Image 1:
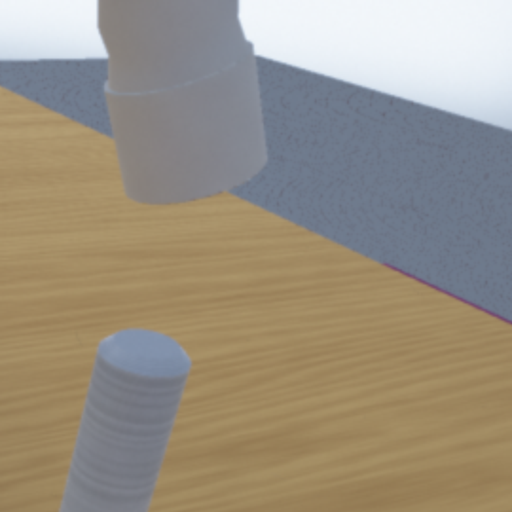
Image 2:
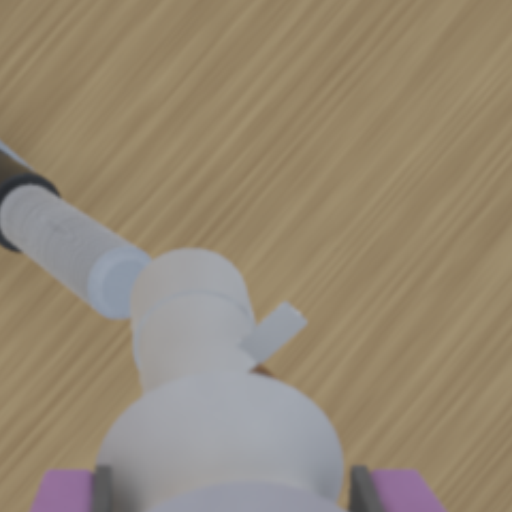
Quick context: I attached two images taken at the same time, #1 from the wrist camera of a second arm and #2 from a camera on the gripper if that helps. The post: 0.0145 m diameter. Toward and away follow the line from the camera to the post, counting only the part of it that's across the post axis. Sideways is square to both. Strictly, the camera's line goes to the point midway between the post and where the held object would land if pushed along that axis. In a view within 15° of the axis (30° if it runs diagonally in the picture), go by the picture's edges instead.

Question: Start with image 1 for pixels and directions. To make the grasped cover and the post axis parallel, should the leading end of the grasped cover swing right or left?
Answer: left

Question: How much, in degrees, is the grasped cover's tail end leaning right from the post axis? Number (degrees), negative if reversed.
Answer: -22

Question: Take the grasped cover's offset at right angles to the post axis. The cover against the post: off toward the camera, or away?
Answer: away

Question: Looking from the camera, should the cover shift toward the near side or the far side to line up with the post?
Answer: Near side

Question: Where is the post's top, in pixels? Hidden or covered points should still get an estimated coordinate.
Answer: (147, 343)

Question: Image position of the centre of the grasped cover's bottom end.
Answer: (193, 175)

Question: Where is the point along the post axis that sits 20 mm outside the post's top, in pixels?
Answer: (179, 220)

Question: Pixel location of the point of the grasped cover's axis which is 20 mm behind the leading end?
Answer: (172, 37)

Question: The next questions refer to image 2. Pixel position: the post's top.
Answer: (127, 286)

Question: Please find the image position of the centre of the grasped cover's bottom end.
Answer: (188, 301)

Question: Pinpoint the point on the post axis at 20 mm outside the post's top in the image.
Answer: (173, 319)

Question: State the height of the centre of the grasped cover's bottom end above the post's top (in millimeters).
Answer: 25.4 mm

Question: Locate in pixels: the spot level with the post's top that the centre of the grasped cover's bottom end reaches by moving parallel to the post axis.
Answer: (128, 260)

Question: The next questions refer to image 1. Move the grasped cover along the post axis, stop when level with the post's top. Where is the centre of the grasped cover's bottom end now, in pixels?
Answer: (152, 331)
